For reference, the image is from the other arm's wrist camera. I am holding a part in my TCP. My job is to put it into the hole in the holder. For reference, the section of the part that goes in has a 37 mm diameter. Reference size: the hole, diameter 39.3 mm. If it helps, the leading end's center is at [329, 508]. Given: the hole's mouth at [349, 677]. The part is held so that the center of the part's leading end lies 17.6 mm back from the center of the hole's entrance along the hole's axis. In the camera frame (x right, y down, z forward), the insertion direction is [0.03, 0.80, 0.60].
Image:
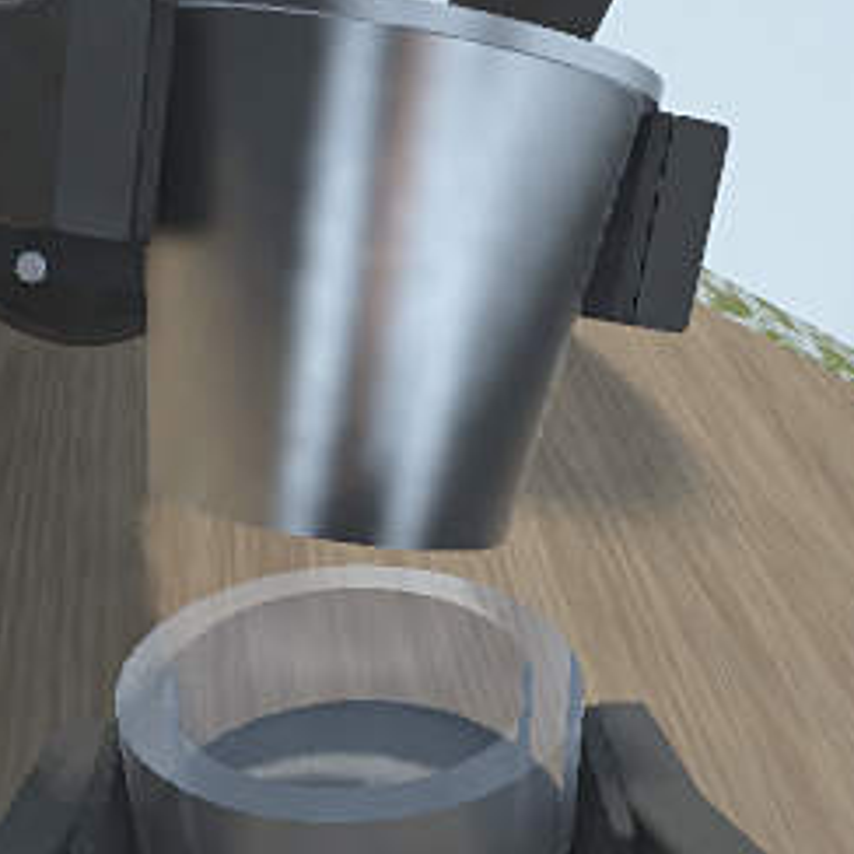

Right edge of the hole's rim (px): [530, 669]
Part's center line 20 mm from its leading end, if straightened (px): [319, 316]
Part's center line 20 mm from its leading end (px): [358, 307]
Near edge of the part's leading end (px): [341, 542]
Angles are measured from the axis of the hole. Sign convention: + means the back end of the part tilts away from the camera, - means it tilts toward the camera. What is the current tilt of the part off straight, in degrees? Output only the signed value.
+17
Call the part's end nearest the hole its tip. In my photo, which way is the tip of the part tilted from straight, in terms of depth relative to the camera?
Toward the camera
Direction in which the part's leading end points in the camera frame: [-0.16, 0.93, 0.32]
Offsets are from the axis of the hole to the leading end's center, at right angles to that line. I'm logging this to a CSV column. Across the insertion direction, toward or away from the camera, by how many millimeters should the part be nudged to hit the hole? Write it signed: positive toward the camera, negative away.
5
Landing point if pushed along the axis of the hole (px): [336, 654]
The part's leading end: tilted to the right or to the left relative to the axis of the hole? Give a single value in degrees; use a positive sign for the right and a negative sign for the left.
-11
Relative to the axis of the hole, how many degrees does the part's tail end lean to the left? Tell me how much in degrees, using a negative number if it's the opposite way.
-11
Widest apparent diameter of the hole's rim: 366 px
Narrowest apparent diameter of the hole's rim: 199 px
